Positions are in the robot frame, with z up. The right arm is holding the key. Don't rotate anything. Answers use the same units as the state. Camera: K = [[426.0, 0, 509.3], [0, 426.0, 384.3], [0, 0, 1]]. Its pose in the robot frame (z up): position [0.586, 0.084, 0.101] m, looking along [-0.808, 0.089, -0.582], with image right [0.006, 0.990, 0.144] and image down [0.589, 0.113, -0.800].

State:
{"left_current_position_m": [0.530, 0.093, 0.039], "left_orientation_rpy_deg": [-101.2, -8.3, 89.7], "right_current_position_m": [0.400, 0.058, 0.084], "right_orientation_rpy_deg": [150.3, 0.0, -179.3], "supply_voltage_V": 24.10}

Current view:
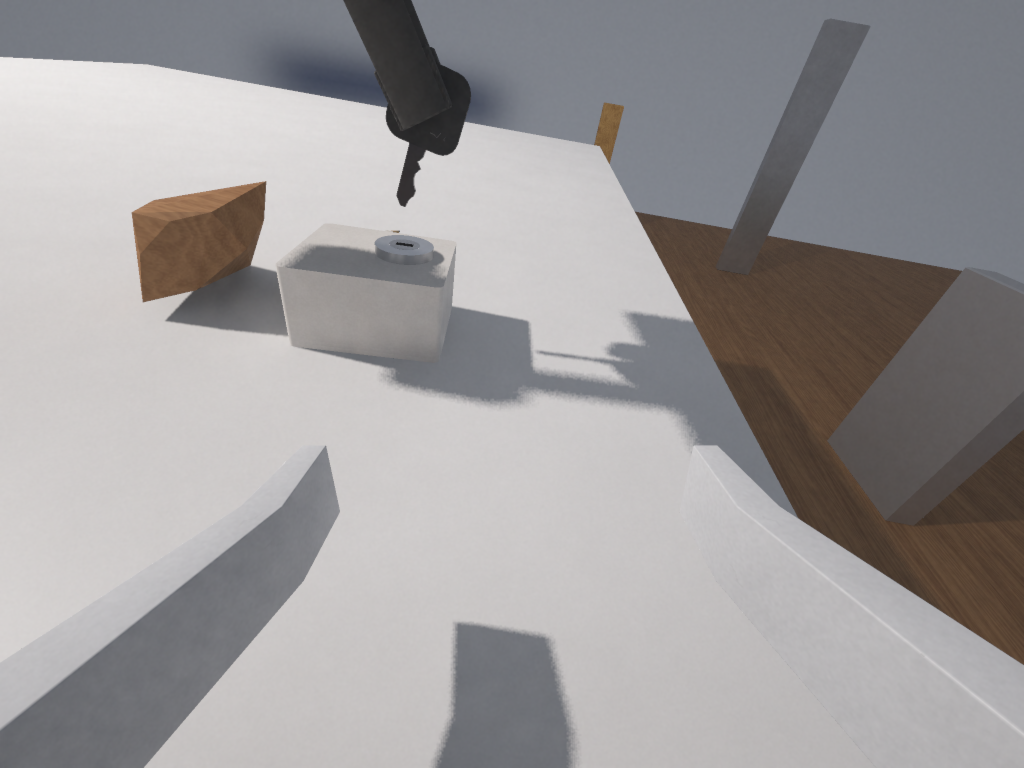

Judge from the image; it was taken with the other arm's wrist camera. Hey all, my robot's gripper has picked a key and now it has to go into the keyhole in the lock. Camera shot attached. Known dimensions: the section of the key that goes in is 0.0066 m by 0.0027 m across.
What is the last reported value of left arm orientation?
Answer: [-101.2, -8.3, 89.7]
